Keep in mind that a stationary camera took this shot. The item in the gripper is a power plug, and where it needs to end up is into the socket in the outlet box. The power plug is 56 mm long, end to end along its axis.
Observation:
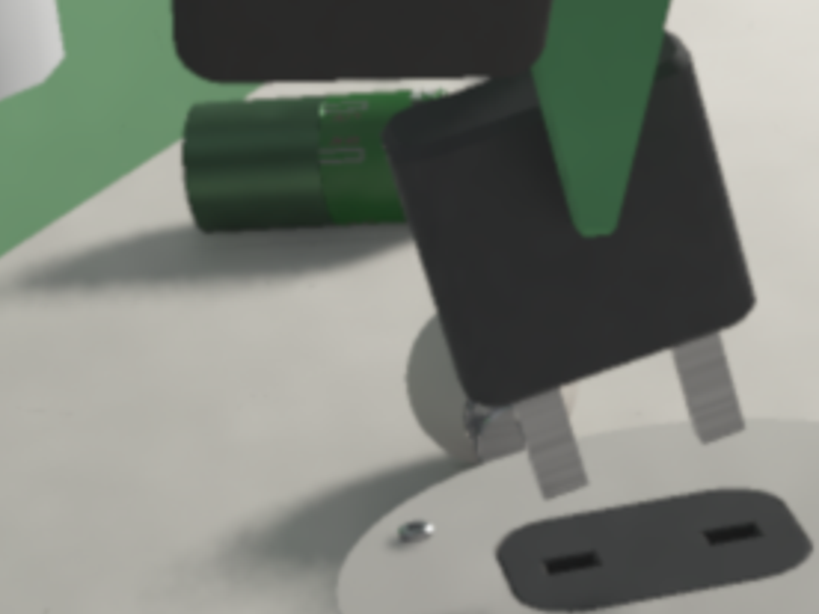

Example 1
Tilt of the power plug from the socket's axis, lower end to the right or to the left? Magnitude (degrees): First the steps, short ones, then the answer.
Lower end at (642, 460)
50 mm back along its center line: (544, 126)
If it were straight, that would be at (601, 97)
The difference has a component of 59.0 px to the left
At about 7.95 px/mm, that's 59.0 / 7.95 = 7.4 mm
Its back end leans asin(7.4 / 50) = 9° that way, so its lower end points to the right
=> 9° right
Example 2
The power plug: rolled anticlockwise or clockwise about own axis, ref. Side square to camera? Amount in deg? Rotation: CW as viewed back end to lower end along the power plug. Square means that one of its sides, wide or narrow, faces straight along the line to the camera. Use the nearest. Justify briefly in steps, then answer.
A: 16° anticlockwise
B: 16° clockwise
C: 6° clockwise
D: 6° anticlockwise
Across its lower end, its midline runs from (541, 496) to (742, 424)
Square to the camera, that would run from (539, 490) to (745, 430)
So it's rolled about 6° anticlockwise
=> D
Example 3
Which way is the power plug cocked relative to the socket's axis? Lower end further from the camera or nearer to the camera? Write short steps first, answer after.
If it were straight, the power plug would be seen about 68° from end-on
It's seen about 60° from end-on
Its back end leans 68 - 60 = 8° nearer to the camera, so its lower end points further from the camera
=> Further
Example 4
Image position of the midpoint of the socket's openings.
(651, 548)
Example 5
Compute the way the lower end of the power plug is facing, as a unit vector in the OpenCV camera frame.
[0.25, 0.84, 0.49]
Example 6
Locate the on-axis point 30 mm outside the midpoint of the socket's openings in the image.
(627, 338)
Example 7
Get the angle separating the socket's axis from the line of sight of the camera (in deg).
66
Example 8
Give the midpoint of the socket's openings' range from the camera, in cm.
46.3 cm
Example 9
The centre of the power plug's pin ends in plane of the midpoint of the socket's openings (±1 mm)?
No
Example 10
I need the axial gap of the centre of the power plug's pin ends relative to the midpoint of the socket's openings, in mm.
12.7
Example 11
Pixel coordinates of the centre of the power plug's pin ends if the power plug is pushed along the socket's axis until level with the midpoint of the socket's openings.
(652, 547)
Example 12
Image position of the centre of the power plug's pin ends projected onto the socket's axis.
(641, 460)
